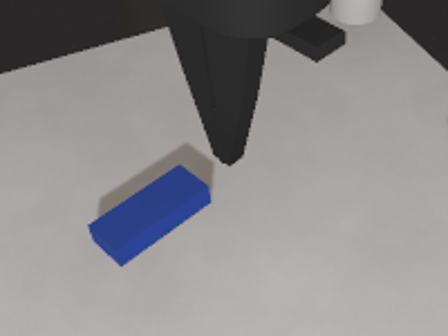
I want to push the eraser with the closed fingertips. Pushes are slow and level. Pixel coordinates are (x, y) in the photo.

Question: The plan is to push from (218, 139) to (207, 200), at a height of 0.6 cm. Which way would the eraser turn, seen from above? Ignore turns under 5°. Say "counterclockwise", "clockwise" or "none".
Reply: clockwise
